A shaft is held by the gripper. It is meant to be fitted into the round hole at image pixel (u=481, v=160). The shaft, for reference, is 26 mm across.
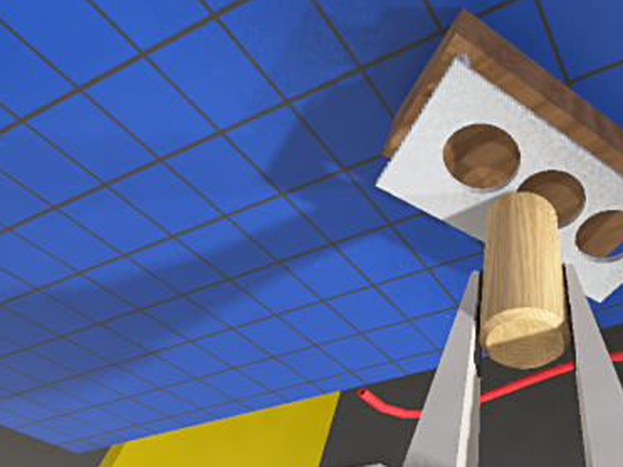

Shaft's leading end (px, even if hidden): (521, 218)
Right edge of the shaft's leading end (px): (550, 217)
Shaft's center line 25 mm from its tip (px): (522, 262)
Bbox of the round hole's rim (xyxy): [442, 123, 520, 193]
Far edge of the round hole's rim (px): (484, 193)
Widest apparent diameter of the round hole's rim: 79 px
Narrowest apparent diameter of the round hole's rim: 70 px
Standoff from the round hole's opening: 1 mm
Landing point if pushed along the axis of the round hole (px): (521, 217)
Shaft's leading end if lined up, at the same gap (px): (481, 161)

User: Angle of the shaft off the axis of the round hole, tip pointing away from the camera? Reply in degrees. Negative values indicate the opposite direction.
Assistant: 0

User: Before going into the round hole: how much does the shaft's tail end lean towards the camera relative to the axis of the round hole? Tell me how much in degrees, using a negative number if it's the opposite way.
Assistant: 0

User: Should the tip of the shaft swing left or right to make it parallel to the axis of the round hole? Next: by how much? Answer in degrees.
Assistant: 3° left

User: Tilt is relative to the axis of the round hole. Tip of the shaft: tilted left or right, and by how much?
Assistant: Right by 3°

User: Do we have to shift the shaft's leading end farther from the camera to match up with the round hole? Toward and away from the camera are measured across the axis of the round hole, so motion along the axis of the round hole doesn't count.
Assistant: No

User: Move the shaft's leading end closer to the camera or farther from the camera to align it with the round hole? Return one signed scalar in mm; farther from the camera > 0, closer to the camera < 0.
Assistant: -25

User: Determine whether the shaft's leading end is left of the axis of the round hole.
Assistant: No

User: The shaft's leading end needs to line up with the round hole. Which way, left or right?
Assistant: Left
